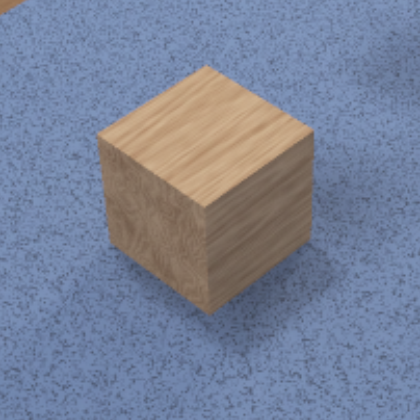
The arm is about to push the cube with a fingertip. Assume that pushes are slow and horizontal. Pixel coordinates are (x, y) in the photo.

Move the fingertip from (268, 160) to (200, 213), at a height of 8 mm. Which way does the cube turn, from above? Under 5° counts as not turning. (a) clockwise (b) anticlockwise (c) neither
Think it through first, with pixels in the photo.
In the photo, it goes mostly left.
The center of mass is at (208, 188). Projected to the push's height, it's at (209, 227).
The push's line passes above the center of mass.
Pushing left, above the center of mass, turns it counterclockwise.
Answer: b
